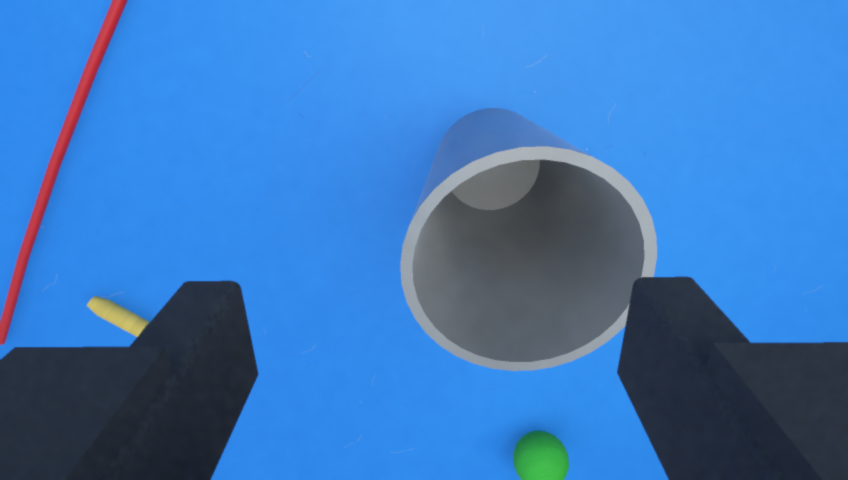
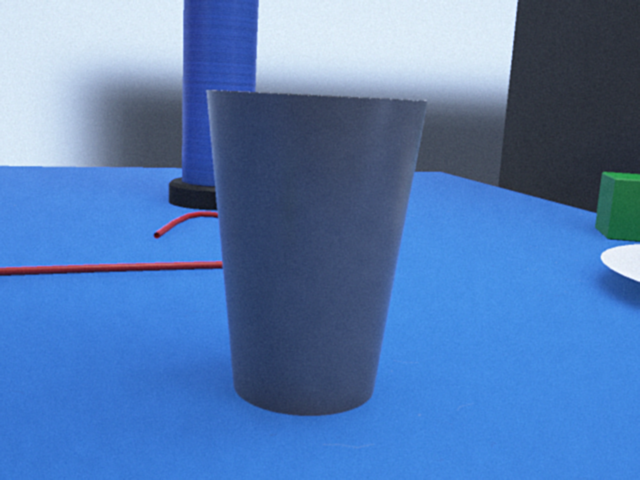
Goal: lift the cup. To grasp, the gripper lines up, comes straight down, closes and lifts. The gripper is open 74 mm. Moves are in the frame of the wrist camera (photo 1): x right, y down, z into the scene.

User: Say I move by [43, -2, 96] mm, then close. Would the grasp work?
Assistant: No

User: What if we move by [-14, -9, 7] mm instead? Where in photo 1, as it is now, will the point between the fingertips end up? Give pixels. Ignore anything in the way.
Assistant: [371, 277]

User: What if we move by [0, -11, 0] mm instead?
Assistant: [435, 271]
